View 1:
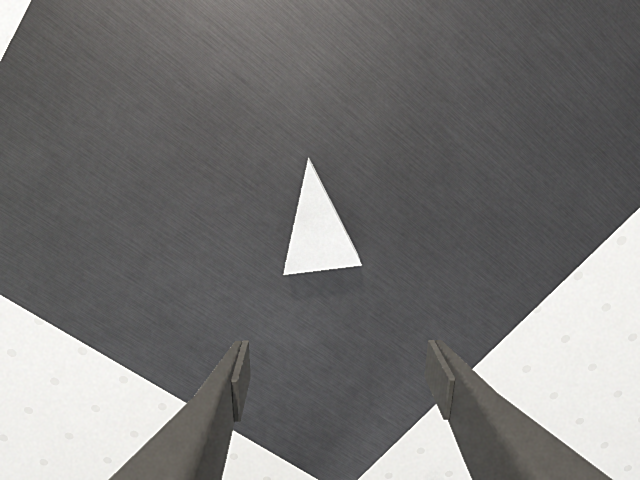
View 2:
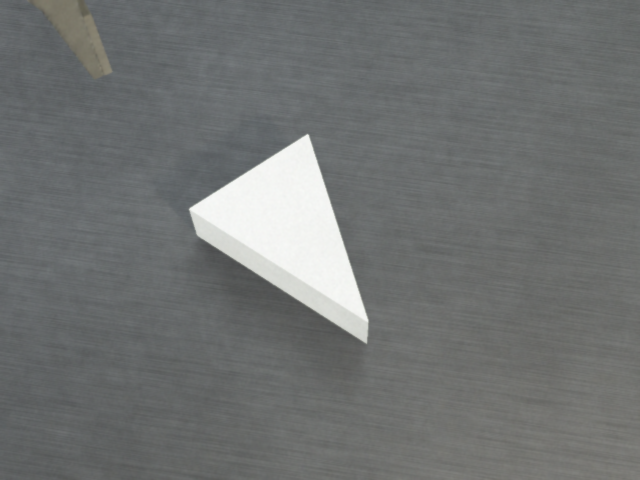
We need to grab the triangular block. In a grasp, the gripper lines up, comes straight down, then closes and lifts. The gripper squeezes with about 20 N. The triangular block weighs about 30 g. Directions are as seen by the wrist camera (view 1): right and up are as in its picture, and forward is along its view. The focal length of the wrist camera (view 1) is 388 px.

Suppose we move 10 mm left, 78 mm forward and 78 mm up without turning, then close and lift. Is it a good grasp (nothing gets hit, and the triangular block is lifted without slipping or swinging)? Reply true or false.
false

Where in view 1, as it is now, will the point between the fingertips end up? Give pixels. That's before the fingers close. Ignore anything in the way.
[313, 174]
